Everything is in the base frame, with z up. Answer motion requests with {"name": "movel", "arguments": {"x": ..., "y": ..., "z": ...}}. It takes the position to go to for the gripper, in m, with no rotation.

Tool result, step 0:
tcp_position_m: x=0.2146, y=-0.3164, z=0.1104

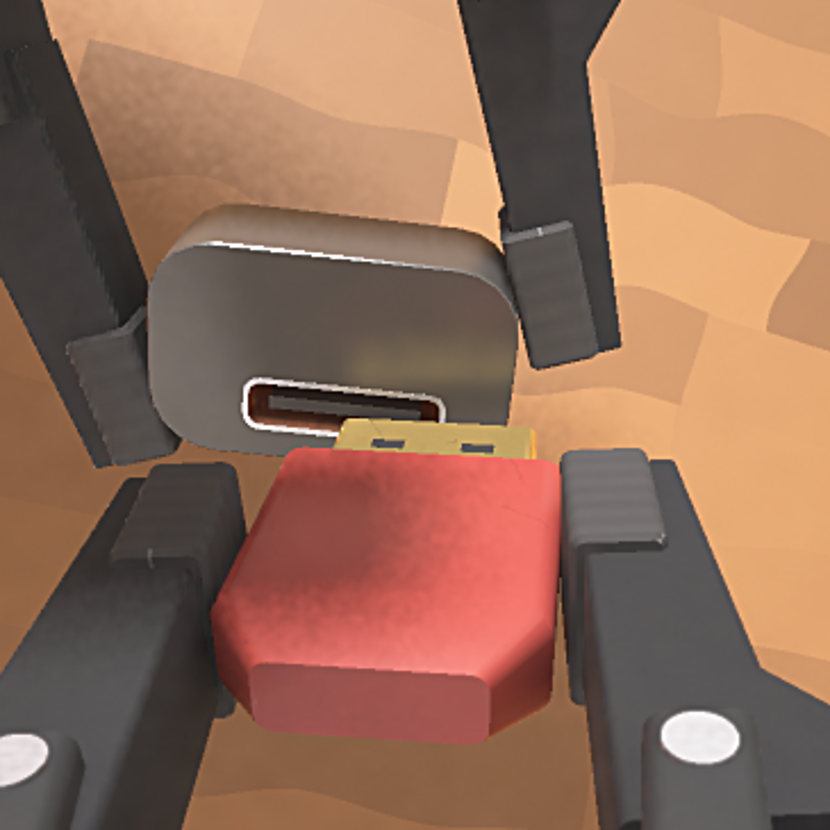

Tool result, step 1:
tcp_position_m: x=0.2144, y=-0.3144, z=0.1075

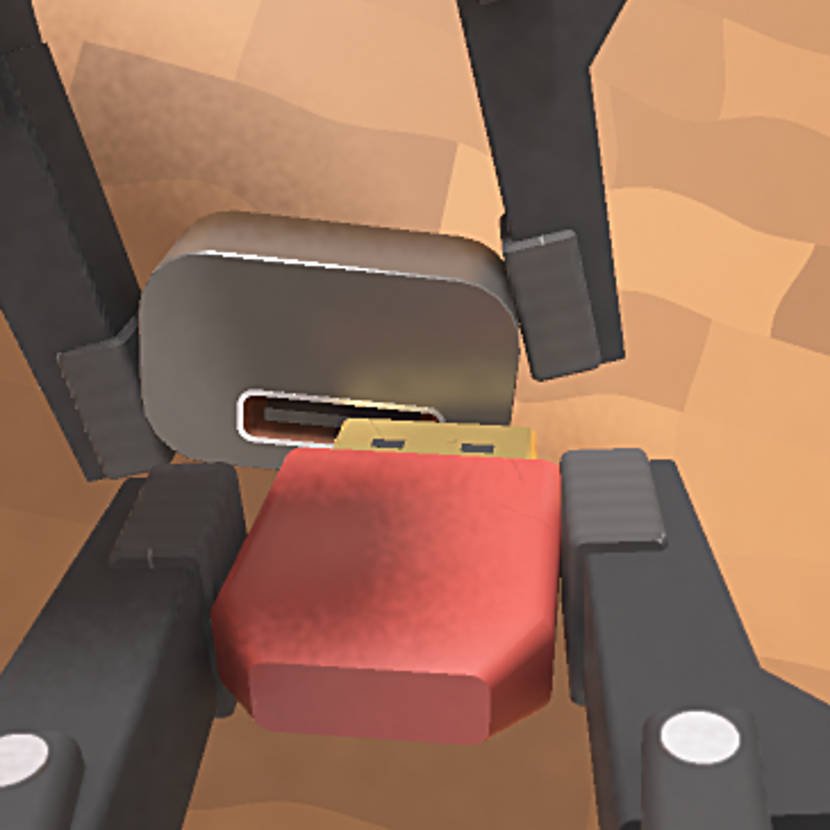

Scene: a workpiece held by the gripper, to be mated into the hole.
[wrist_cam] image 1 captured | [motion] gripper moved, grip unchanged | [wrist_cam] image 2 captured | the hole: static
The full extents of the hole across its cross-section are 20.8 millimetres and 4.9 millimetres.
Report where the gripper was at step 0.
x=0.2146, y=-0.3164, z=0.1104
